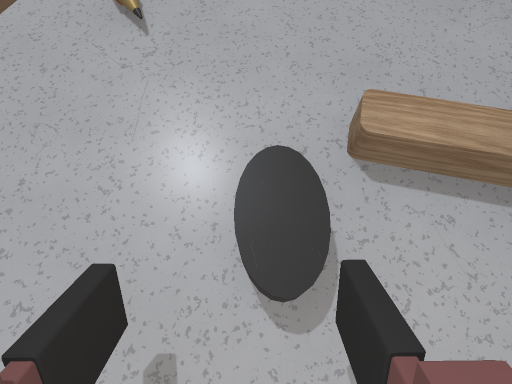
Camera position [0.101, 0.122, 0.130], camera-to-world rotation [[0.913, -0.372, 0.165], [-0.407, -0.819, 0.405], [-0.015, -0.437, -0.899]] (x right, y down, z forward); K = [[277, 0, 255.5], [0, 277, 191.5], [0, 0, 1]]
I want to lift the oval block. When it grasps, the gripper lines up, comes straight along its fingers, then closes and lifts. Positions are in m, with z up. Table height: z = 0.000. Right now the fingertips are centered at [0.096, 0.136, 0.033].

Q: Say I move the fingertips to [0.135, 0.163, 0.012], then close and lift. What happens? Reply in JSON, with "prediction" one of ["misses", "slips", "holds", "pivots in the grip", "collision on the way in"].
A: {"prediction": "holds"}
